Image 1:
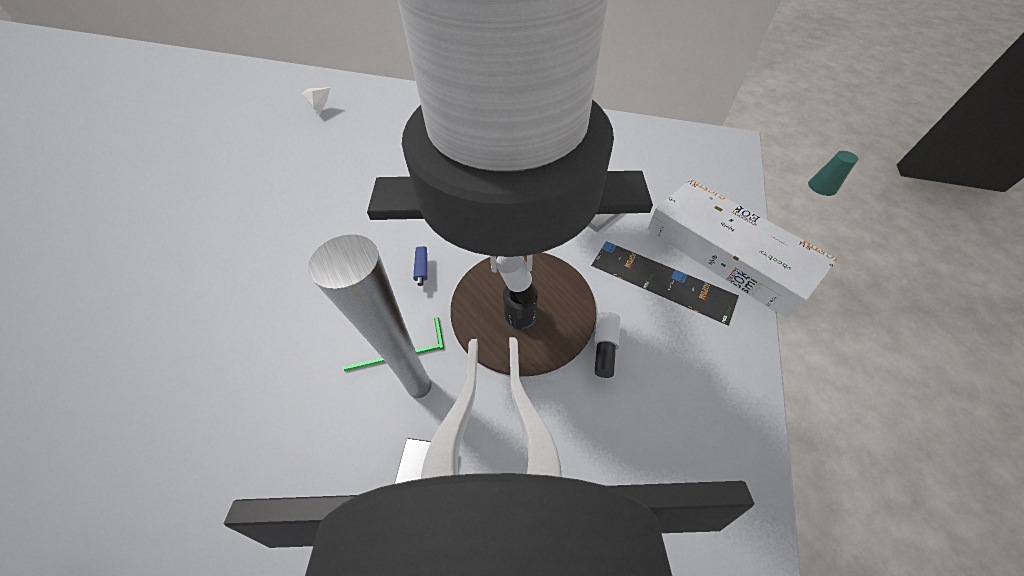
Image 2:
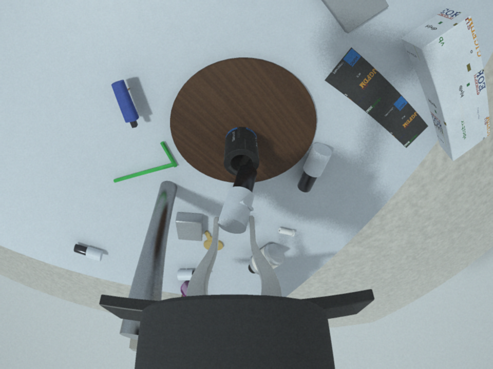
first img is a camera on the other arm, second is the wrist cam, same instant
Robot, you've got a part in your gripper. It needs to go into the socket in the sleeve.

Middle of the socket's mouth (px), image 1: (520, 294)
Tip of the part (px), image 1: (526, 295)
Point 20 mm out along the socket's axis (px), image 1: (520, 277)
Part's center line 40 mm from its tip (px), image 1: (511, 264)
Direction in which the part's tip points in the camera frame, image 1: [0.26, 0.47, 0.84]
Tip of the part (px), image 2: (247, 171)
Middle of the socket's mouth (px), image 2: (241, 163)
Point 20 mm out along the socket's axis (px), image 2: (242, 184)
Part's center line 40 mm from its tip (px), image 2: (233, 220)
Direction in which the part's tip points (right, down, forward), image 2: [0.21, -0.75, 0.62]
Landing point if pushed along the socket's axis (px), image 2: (247, 167)
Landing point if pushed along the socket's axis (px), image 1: (526, 298)

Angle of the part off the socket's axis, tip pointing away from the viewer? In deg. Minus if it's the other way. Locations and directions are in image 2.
-5

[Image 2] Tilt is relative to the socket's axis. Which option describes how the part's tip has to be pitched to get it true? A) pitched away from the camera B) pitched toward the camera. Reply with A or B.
A

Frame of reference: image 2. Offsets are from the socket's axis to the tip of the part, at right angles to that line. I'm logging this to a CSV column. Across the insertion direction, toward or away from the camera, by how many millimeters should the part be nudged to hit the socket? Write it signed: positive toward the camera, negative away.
3.6

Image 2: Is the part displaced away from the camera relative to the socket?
Yes

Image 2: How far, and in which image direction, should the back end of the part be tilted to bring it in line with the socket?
14° to the right

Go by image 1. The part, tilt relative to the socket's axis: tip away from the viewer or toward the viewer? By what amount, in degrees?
Away, 5°

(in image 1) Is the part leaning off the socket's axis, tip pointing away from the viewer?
Yes
